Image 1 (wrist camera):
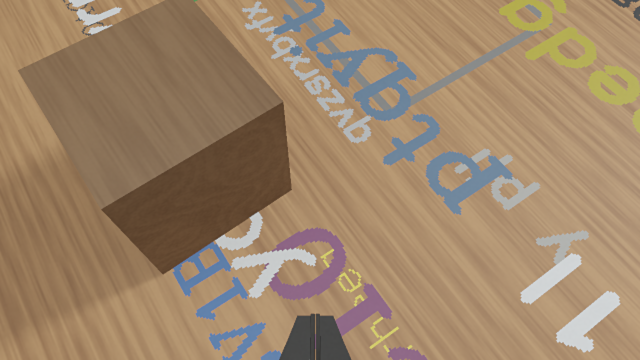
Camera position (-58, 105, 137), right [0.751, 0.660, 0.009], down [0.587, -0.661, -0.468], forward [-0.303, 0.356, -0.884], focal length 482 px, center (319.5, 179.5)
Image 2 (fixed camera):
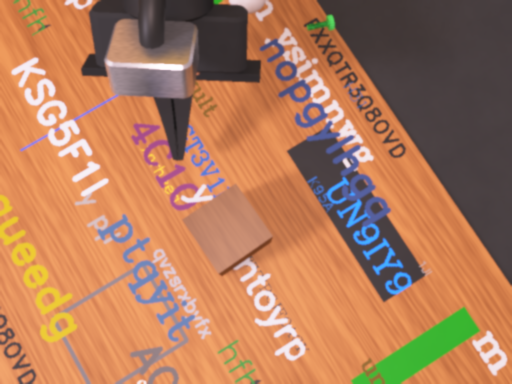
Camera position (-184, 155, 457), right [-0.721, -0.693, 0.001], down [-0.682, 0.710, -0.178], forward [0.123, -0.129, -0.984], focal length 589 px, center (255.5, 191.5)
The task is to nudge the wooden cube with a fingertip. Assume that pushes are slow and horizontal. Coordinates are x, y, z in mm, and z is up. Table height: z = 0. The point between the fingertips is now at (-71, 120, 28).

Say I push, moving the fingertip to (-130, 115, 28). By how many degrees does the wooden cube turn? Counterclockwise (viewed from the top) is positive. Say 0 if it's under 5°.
-25

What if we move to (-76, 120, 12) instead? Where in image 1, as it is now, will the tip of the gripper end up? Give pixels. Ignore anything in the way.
(299, 329)
